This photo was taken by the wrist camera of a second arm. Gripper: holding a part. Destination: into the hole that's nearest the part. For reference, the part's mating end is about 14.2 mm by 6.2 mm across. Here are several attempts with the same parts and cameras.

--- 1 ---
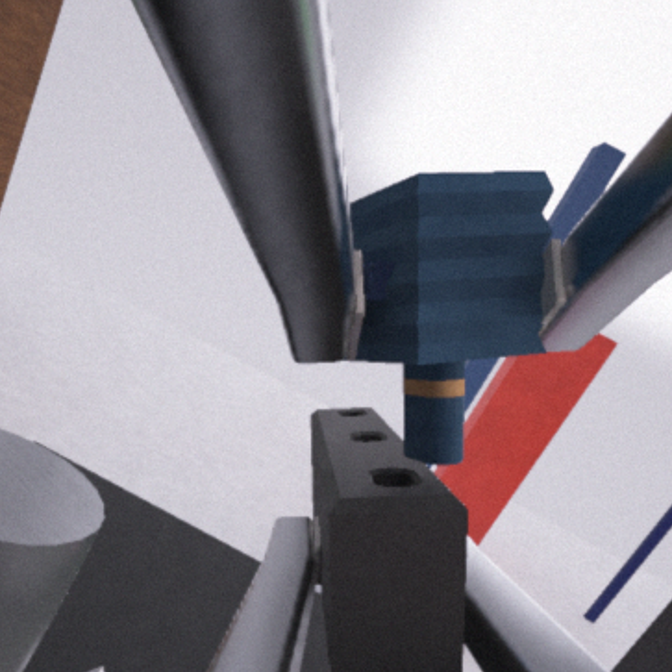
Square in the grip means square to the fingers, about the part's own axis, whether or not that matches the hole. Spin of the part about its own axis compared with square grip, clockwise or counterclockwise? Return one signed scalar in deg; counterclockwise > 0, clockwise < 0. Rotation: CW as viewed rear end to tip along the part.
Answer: 20
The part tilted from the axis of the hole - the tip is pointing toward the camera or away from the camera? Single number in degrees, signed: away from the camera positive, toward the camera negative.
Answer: 0
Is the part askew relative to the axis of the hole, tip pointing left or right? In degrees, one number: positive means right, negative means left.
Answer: 1
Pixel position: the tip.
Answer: (432, 458)

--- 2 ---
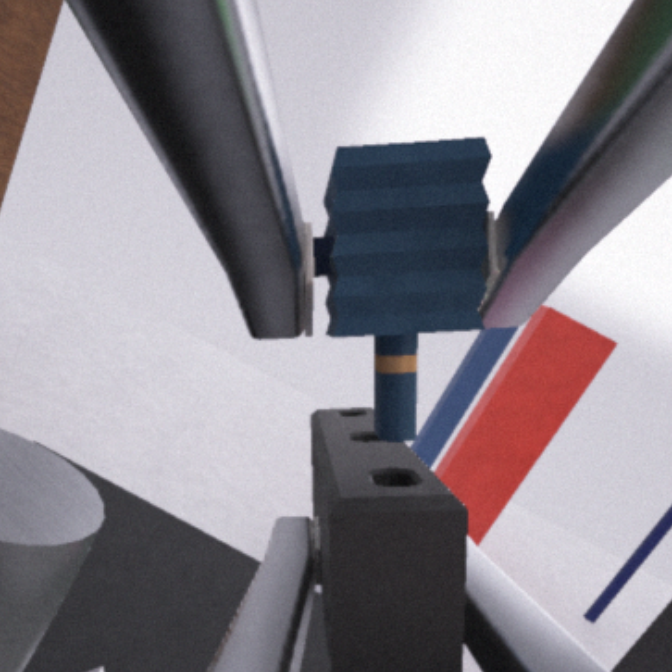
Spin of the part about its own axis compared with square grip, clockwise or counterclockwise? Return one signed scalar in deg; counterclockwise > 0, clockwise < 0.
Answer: 0
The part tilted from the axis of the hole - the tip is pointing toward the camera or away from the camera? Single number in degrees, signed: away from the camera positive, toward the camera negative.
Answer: 0
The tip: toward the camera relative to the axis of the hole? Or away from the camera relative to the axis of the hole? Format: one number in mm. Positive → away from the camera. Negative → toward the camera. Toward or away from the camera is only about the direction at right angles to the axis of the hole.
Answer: 0.0
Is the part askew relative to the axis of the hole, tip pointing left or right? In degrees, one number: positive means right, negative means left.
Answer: 0
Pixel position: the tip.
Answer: (394, 436)

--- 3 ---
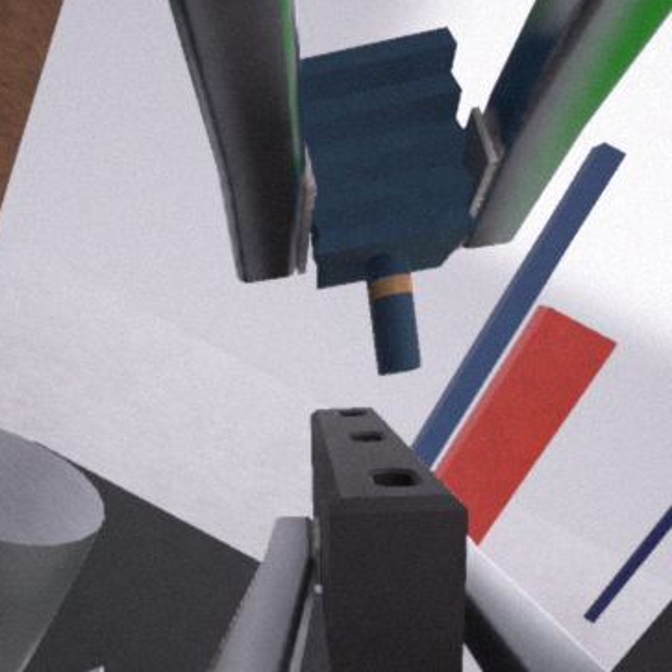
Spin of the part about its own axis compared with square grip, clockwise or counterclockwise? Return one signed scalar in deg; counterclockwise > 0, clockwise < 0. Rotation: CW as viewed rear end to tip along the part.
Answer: -10
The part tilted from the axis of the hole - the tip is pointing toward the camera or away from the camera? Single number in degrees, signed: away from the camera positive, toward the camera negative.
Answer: -6
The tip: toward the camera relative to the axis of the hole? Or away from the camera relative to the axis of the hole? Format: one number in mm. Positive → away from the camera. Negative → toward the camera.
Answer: -5.2
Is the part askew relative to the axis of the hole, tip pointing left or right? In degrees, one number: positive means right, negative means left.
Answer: 8
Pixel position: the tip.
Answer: (399, 371)

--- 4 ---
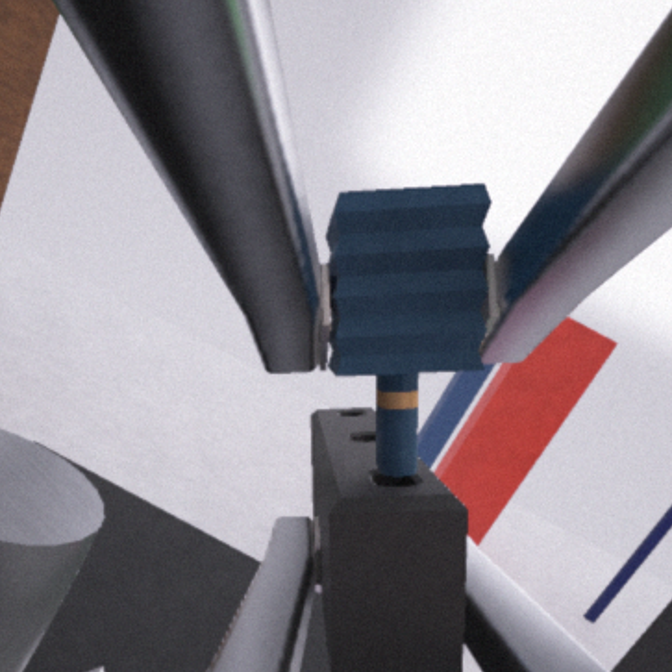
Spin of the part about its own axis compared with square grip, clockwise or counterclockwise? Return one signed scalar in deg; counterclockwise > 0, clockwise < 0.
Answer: 0
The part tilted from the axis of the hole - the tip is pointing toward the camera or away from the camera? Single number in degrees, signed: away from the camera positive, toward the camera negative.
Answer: 0
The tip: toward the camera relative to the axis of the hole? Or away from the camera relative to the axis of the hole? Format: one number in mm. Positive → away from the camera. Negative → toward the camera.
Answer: 0.2
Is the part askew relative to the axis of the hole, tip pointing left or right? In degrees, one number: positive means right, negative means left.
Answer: 0
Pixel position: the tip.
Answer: (395, 468)

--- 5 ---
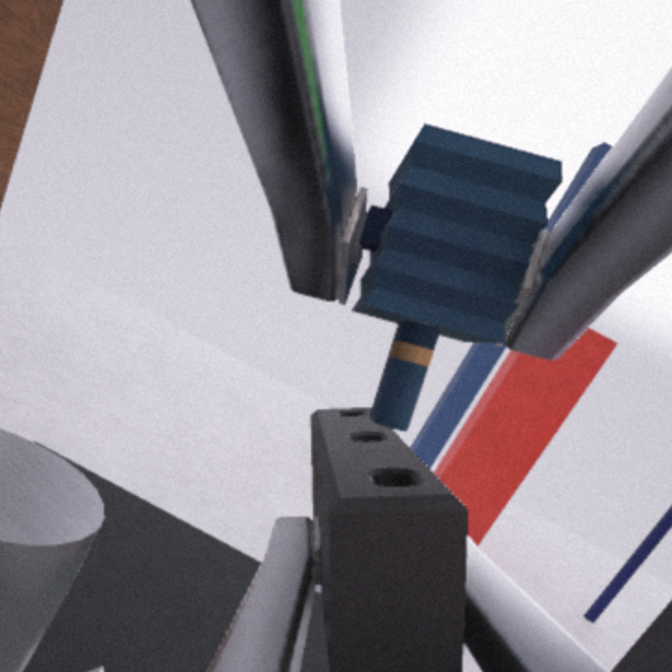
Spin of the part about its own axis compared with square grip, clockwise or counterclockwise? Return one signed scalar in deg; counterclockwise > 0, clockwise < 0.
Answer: 10
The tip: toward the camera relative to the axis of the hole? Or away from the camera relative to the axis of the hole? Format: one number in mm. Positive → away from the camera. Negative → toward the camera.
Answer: 2.6
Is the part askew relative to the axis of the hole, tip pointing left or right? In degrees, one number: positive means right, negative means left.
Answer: -17
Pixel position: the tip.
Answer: (387, 424)

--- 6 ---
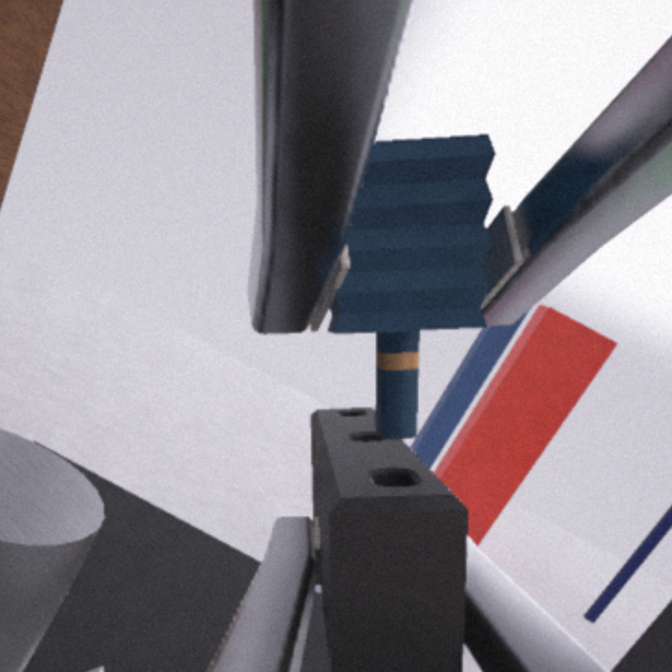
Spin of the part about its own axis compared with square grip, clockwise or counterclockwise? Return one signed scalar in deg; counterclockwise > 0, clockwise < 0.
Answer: -15
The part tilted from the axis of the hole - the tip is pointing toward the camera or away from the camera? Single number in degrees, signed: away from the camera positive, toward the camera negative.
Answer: 0
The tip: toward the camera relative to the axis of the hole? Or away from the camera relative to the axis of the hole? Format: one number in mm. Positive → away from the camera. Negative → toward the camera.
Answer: 0.2
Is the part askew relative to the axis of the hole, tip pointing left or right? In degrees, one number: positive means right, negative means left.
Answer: 0
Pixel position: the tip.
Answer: (395, 433)

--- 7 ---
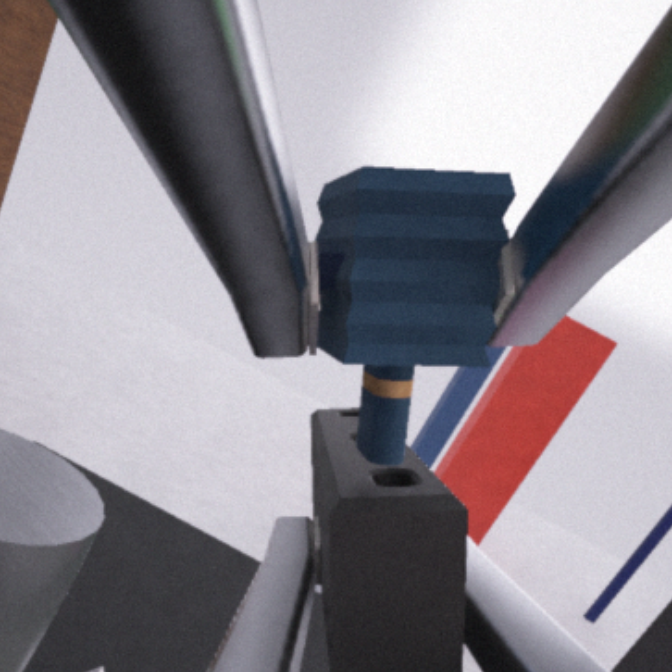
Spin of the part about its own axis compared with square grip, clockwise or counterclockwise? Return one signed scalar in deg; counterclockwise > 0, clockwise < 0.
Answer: 9
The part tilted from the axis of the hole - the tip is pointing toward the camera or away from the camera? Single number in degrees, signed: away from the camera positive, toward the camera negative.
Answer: 4
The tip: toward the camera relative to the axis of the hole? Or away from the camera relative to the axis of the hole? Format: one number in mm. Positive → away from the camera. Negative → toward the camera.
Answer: -1.8
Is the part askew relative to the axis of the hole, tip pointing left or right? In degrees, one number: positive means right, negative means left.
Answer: -6
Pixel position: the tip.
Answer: (379, 455)
